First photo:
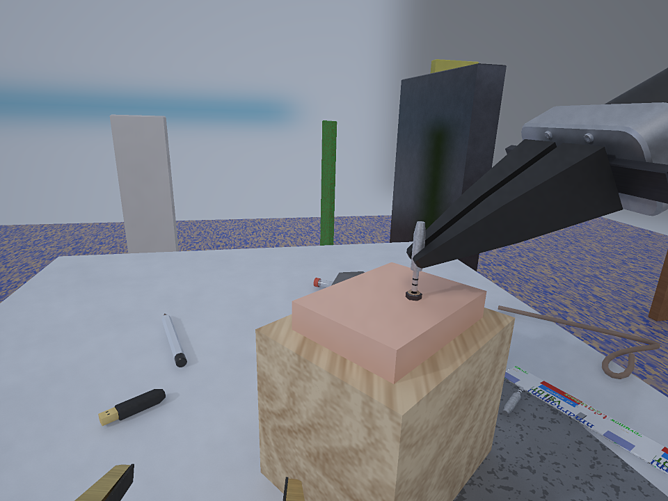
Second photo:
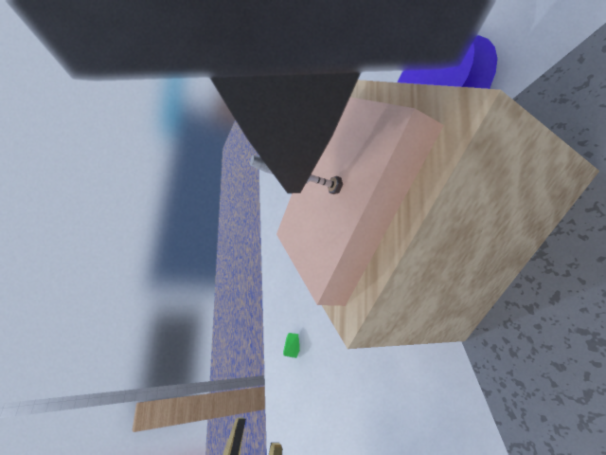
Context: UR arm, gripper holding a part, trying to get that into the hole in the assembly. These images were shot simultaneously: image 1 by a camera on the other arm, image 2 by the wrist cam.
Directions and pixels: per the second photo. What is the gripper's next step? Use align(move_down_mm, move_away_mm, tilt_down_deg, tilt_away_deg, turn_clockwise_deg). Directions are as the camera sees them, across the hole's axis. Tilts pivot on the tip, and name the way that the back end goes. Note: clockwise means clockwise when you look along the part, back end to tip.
align(0.0, 0.0, 0, 0, 0)
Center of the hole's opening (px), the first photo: [414, 292]
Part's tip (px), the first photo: [414, 291]
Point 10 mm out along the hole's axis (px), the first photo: [415, 277]
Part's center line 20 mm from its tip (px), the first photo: [417, 259]
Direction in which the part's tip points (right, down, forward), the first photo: [-0.03, 0.95, 0.31]
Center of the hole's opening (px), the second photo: [332, 184]
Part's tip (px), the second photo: [330, 183]
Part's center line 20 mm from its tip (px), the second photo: [297, 173]
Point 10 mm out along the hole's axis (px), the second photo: [316, 179]
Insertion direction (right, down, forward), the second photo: [0.86, 0.17, 0.49]
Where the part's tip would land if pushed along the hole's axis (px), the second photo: [332, 184]
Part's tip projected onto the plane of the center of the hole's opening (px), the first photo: [414, 292]
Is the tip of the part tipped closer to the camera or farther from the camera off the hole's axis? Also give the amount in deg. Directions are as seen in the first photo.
0.1° farther
